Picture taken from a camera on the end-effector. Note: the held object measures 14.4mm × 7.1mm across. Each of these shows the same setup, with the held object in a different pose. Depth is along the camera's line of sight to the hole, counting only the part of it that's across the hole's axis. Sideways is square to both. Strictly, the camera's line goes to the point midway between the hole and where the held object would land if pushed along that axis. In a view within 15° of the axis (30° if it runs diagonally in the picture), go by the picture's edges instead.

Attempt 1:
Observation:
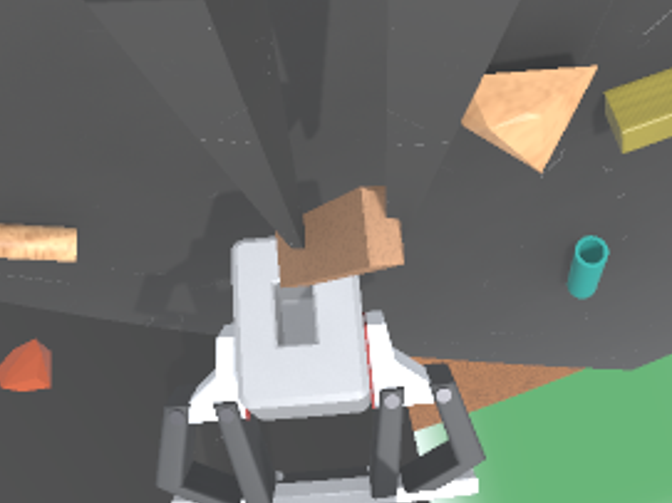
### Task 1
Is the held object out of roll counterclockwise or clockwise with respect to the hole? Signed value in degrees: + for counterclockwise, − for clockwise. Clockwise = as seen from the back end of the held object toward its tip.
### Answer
4
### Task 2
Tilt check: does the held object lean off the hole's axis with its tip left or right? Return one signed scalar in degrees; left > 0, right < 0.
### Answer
20
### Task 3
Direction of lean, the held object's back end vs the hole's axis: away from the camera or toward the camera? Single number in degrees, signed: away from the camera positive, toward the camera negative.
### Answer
-21
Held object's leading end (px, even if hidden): (290, 257)
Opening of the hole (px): (294, 311)
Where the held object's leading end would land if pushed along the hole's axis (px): (303, 295)
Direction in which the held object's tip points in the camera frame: [-0.44, 0.22, 0.87]

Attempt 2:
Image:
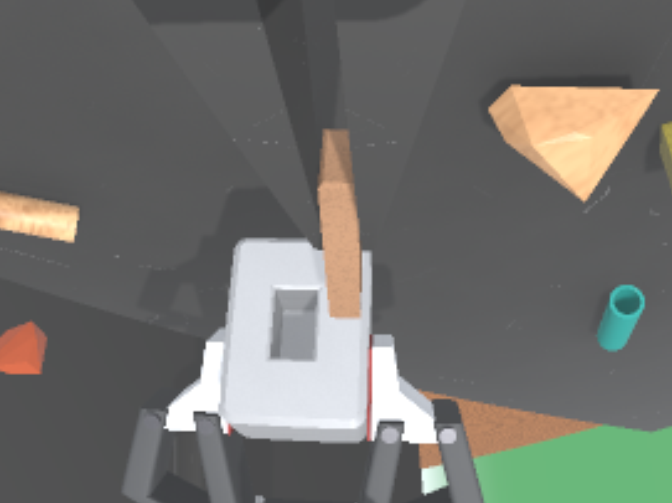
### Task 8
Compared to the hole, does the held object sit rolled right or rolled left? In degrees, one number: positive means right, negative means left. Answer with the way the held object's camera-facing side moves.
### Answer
0
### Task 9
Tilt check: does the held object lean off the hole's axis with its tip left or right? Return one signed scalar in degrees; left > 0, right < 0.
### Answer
3
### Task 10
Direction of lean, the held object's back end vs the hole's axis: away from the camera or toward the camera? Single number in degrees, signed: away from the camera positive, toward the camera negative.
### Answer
10
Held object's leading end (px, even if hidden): (346, 293)
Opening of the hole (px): (293, 322)
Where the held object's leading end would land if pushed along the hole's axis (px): (348, 308)
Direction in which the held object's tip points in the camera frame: [0.00, 0.64, 0.77]

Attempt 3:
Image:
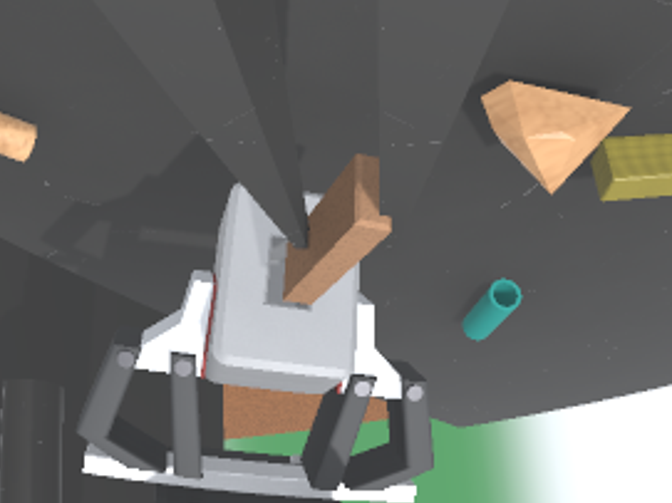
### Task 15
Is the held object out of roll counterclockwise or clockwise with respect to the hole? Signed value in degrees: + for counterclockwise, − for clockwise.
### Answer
0
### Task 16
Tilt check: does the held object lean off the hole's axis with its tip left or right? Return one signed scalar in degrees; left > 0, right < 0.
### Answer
4
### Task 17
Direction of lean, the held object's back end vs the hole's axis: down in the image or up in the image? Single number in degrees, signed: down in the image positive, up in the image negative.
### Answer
0
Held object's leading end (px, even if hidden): (298, 274)
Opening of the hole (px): (290, 270)
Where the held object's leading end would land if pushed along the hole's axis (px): (288, 288)
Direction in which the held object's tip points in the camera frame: [-0.36, 0.43, 0.83]

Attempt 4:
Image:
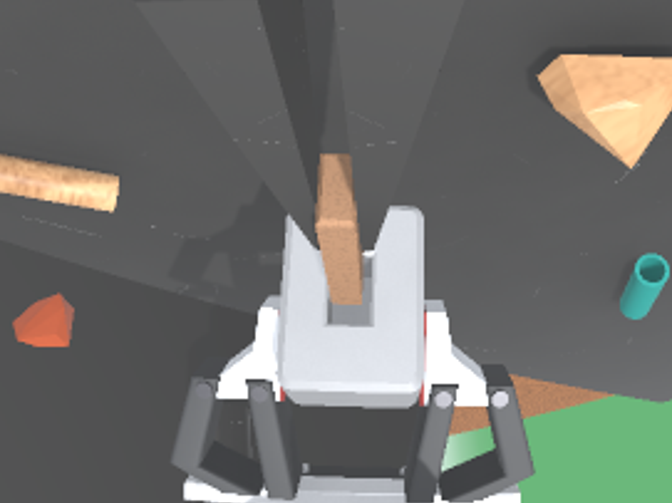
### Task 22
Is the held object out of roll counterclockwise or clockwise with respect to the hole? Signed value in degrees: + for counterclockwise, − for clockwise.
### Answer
0
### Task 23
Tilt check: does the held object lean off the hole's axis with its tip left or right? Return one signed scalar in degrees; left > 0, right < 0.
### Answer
0
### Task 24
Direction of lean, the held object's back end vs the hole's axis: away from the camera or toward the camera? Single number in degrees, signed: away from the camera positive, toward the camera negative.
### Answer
0
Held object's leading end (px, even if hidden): (348, 276)
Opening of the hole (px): (349, 288)
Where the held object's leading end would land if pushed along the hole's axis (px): (349, 288)
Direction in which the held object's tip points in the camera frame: [0.01, 0.45, 0.89]

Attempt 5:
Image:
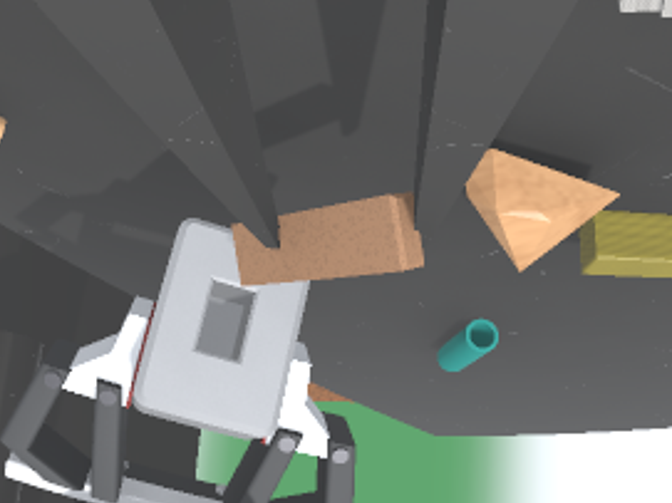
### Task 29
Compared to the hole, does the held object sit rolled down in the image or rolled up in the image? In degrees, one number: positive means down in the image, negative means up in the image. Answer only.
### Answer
29
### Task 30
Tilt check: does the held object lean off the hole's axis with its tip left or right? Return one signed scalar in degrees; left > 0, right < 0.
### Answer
29
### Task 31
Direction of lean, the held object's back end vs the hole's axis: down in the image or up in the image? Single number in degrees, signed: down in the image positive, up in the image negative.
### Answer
6
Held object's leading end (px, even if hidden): (245, 254)
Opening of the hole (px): (226, 319)
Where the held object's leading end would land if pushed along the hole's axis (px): (236, 268)
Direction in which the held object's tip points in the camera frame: [-0.74, 0.17, 0.65]

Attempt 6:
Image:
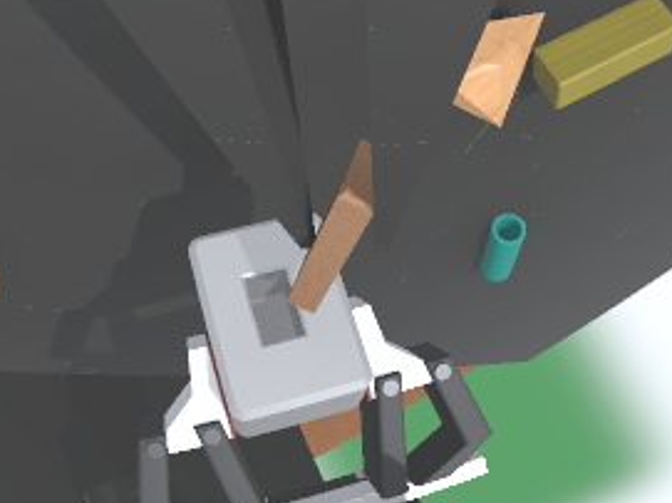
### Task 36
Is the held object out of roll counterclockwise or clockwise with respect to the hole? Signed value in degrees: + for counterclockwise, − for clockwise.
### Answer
-37
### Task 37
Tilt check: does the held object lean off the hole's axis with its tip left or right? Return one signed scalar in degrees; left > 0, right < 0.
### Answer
9
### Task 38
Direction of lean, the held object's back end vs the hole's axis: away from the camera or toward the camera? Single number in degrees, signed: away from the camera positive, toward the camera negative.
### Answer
4
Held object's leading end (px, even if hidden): (309, 283)
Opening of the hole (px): (274, 305)
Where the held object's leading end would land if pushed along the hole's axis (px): (307, 298)
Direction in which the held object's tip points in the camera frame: [-0.28, 0.53, 0.80]

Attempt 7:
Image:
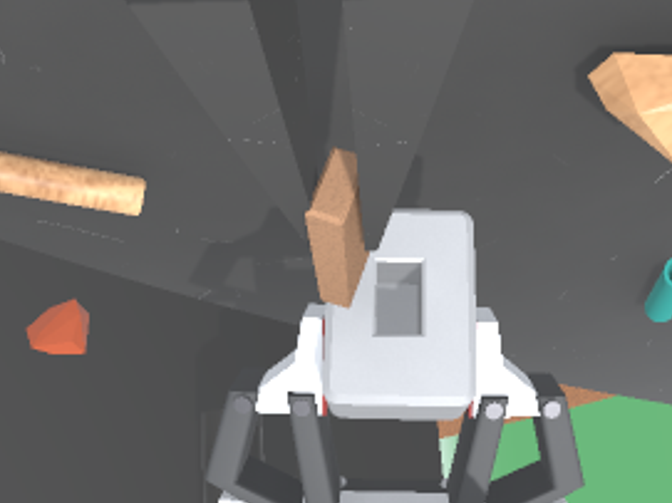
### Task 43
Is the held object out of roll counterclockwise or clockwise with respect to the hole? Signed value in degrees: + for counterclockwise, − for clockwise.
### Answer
-17
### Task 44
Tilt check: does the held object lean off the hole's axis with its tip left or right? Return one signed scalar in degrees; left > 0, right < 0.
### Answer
1
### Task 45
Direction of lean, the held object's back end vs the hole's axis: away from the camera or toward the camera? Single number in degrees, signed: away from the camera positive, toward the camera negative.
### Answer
1
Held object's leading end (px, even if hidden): (345, 278)
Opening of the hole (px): (398, 296)
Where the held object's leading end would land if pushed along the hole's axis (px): (345, 281)
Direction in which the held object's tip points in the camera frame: [0.00, 0.47, 0.88]

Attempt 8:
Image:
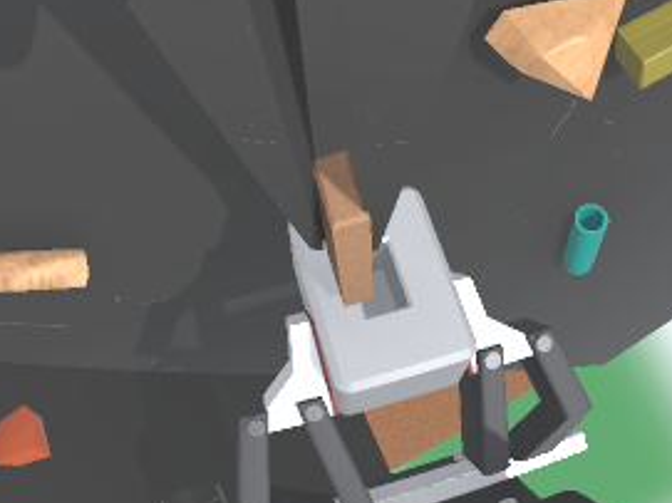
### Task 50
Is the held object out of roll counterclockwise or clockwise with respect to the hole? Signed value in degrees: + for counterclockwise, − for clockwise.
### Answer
1
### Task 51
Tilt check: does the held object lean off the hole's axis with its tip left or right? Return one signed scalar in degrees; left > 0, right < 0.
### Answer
-3
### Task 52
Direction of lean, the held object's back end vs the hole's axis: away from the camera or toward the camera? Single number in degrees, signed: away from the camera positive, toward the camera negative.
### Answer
-5
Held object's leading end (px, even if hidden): (350, 276)
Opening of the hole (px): (376, 277)
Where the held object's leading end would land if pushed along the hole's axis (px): (349, 285)
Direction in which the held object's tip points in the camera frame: [0.01, 0.45, 0.89]
